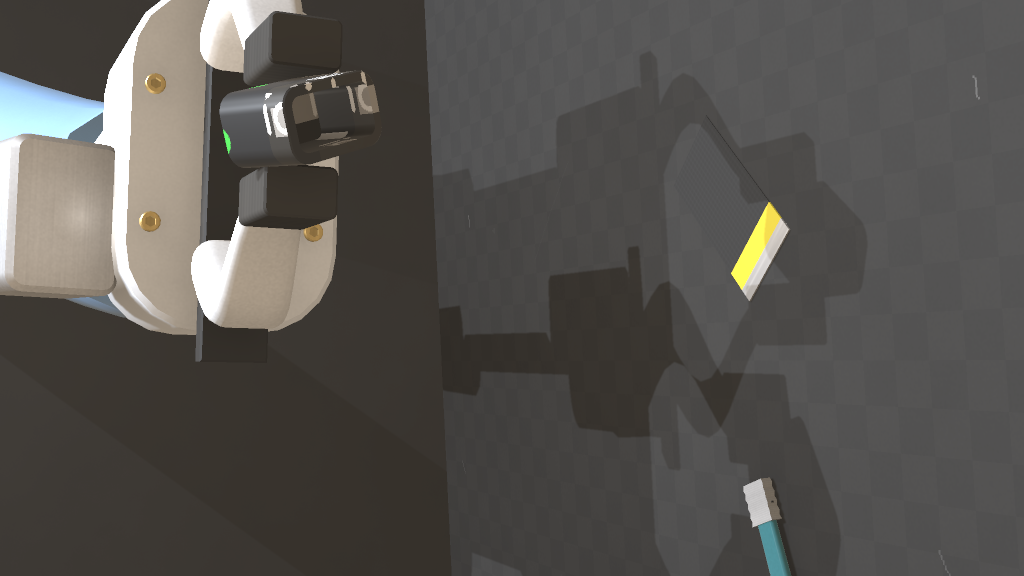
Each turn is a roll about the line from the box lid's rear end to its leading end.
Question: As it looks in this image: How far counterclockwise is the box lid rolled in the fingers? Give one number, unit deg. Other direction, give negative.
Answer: 21

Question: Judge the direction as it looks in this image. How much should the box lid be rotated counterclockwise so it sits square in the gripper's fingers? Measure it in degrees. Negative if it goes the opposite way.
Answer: -21
